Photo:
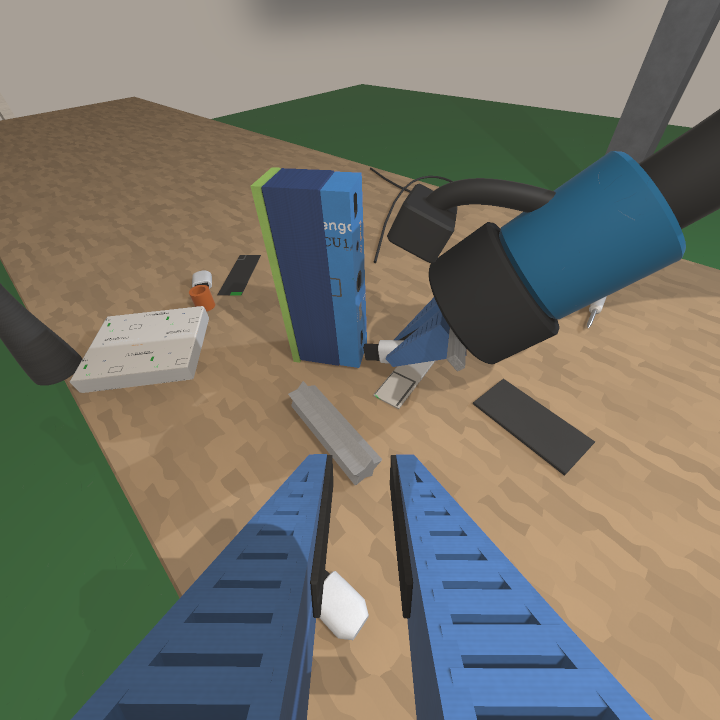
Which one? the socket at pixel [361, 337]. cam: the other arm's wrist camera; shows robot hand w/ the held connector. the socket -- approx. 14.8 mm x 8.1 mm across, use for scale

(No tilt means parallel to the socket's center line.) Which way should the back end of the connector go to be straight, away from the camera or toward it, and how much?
Away from the camera, 6 degrees.
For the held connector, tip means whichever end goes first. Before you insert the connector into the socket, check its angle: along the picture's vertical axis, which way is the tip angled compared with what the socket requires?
Down
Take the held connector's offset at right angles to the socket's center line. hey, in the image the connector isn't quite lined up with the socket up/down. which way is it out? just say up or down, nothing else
down
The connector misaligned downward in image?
Yes
